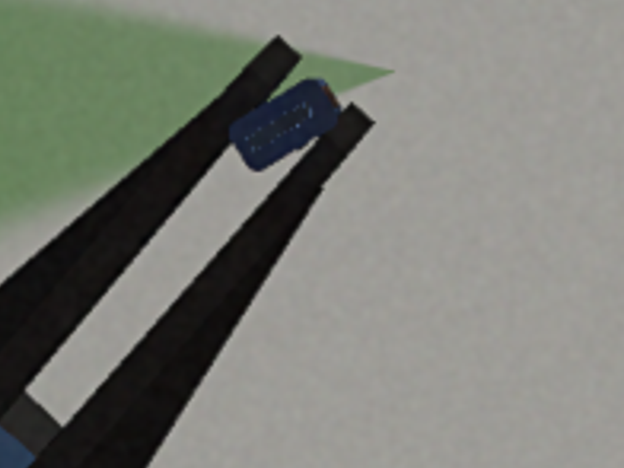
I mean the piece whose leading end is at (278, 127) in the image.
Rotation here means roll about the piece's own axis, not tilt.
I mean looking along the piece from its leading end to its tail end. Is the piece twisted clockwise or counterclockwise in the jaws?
clockwise
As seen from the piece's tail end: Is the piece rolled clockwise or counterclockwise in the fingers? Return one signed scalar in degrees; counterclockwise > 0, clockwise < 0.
16.8
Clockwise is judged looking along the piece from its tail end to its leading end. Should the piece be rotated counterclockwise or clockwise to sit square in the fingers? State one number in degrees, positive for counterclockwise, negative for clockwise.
-16.8
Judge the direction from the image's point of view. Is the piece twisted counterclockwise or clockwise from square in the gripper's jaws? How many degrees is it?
clockwise, 16.8°
